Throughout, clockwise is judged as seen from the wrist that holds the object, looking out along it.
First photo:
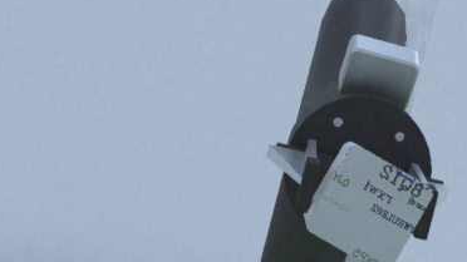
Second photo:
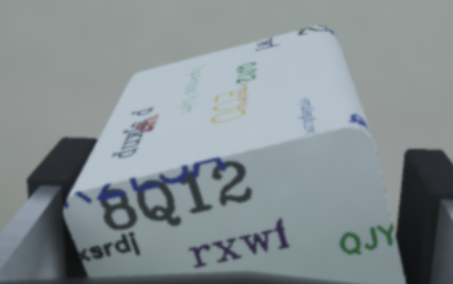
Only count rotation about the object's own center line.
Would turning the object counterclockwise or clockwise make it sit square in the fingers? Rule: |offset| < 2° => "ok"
clockwise
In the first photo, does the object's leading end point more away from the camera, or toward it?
toward
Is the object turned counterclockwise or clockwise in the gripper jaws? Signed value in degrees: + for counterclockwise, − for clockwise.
16.7
